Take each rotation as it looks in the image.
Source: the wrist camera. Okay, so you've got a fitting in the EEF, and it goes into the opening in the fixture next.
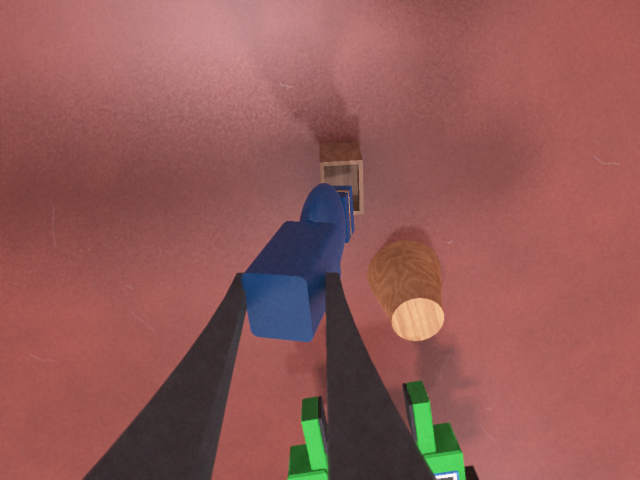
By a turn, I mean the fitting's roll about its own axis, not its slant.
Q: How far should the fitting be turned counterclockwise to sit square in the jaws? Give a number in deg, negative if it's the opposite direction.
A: -5
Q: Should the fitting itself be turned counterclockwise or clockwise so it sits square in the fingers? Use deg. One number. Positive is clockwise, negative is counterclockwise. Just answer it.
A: 5
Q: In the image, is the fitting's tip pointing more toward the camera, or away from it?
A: away
